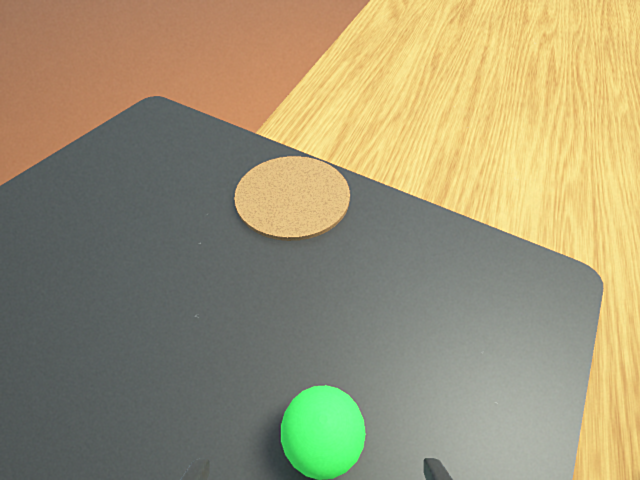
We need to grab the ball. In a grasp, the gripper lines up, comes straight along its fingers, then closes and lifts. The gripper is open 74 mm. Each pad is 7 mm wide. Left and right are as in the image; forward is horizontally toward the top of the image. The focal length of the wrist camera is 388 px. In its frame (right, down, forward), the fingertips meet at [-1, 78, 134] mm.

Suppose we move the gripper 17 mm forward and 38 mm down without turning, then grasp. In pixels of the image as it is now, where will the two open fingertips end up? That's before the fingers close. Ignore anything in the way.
[234, 439] and [398, 439]

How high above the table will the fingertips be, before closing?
21 mm

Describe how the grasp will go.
It's held firmly, and lifts cleanly.

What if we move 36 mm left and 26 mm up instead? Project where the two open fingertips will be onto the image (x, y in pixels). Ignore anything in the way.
[65, 450] and [318, 449]

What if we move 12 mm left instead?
[174, 466] and [388, 465]

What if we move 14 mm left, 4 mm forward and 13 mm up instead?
[160, 446] and [387, 446]

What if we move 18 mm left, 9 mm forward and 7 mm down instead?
[170, 441] and [368, 440]

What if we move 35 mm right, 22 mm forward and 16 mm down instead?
[311, 412] and [490, 412]

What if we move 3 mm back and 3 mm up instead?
[205, 475] and [427, 475]
